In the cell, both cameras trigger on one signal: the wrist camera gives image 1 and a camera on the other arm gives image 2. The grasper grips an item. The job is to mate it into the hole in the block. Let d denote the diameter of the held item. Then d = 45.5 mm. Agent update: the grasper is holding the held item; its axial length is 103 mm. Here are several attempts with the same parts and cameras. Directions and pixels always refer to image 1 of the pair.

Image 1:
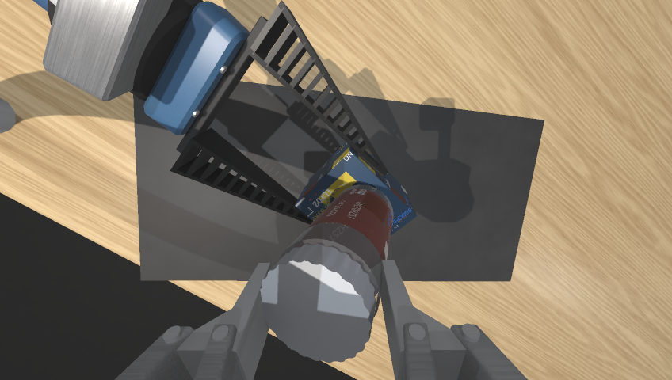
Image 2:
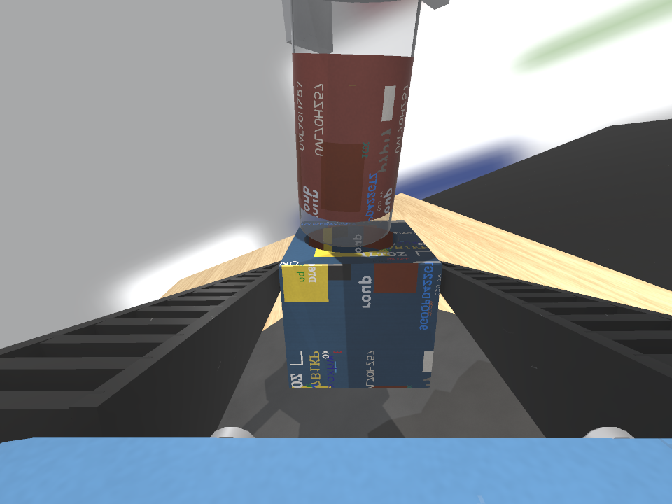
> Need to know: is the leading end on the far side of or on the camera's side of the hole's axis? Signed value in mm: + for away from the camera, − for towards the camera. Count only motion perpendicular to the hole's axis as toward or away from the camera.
0.5

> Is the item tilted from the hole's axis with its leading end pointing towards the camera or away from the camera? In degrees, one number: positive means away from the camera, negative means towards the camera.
8

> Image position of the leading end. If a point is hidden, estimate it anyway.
(363,212)

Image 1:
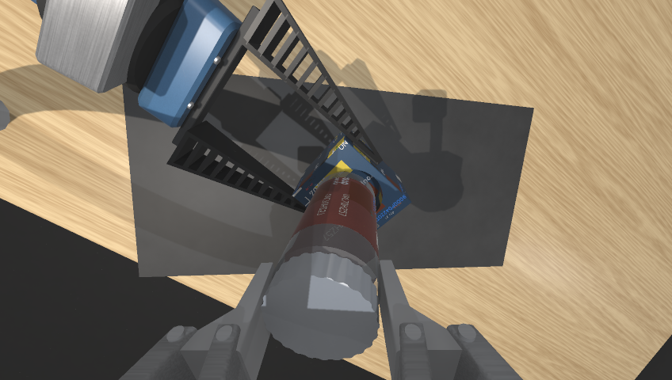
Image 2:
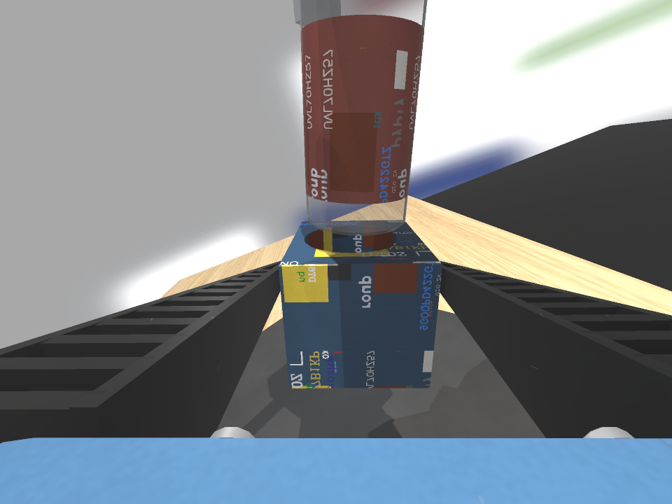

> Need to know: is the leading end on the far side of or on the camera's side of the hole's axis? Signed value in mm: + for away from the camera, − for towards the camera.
-3.3

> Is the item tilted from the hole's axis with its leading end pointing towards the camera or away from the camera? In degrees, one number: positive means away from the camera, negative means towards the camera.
2

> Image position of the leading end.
(345,199)

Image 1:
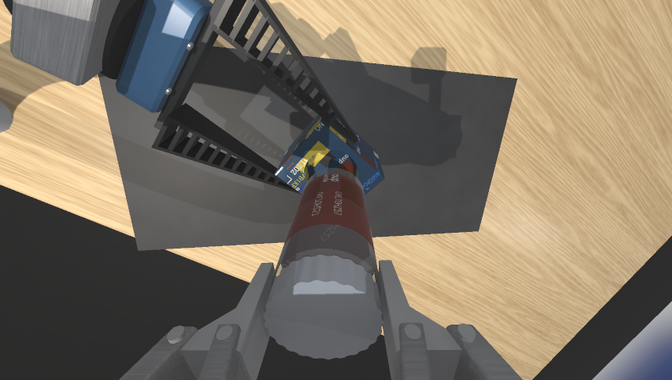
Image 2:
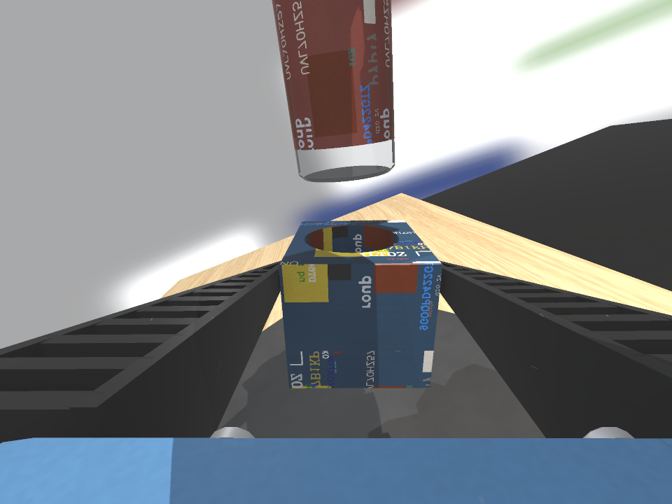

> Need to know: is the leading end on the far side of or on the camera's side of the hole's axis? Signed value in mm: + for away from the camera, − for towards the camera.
0.2

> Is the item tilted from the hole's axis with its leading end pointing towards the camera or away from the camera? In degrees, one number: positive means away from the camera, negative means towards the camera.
7

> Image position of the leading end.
(333,195)

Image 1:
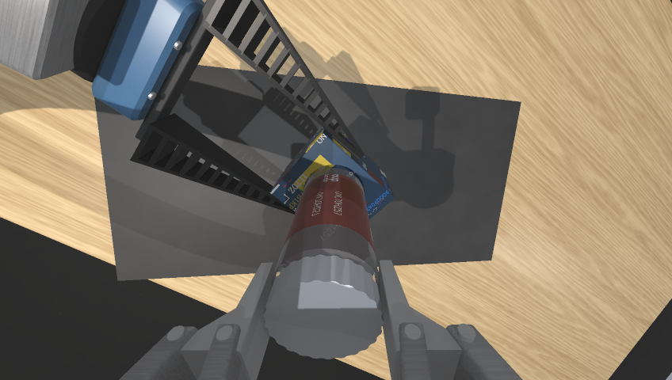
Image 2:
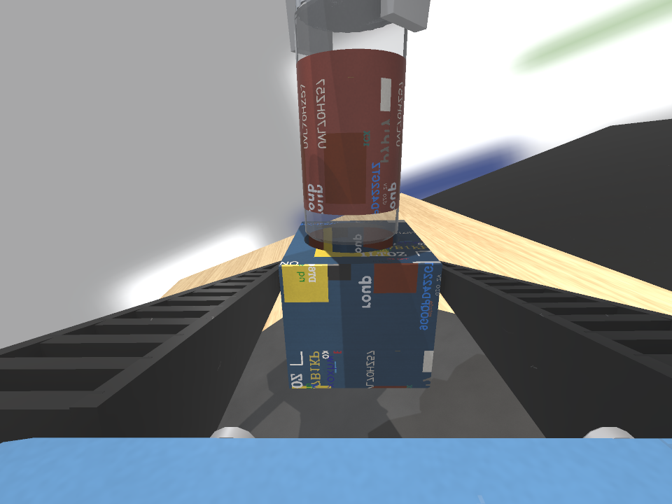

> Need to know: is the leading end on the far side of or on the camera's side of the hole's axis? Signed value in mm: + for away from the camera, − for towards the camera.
0.0

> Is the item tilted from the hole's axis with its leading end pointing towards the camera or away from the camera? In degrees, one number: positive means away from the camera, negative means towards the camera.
0

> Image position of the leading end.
(333,195)

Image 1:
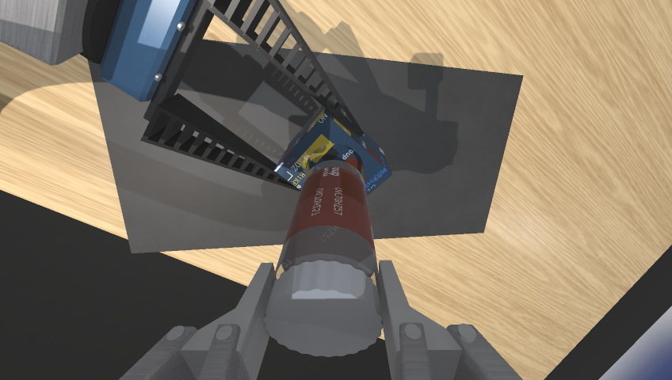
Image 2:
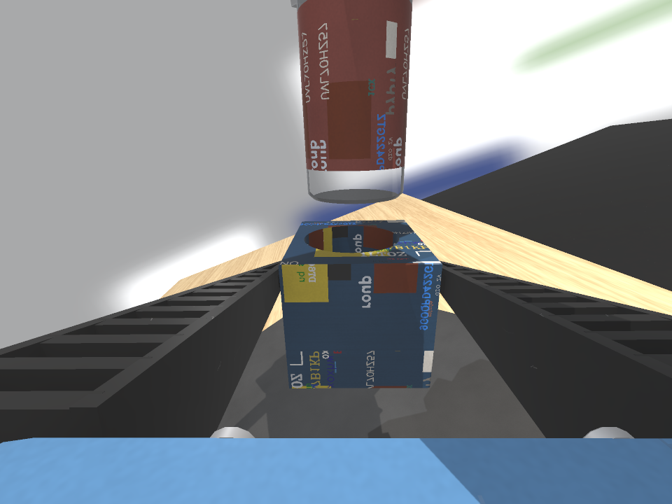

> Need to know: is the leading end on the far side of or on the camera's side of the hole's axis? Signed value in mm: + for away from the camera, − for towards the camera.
2.8

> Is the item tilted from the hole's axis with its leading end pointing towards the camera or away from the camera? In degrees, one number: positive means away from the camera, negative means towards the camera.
1

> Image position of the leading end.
(334,187)

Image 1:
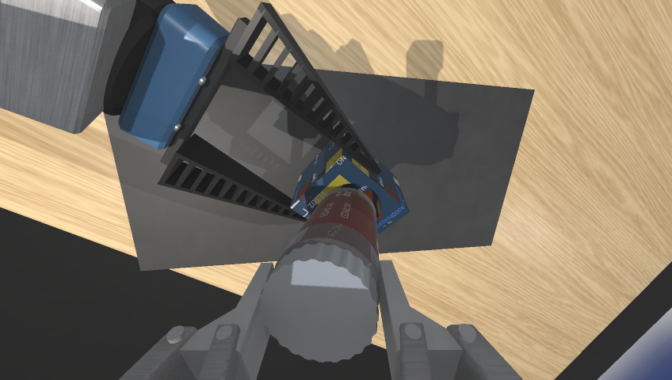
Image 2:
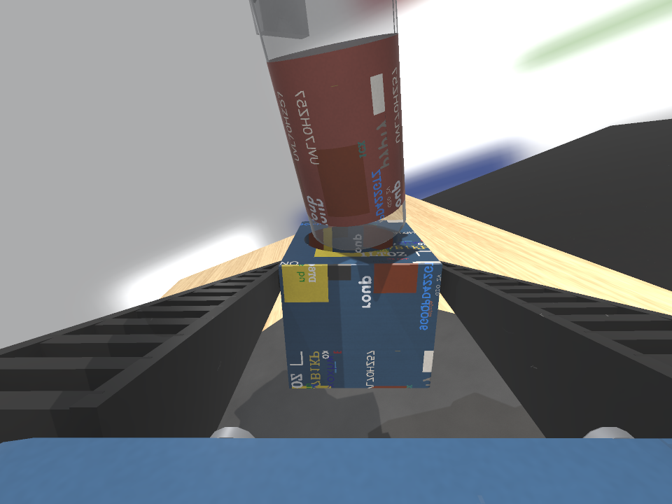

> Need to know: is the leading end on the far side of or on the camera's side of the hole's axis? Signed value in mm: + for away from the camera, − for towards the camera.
1.0

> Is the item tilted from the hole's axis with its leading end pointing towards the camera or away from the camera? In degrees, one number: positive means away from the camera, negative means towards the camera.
19

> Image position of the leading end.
(346,215)
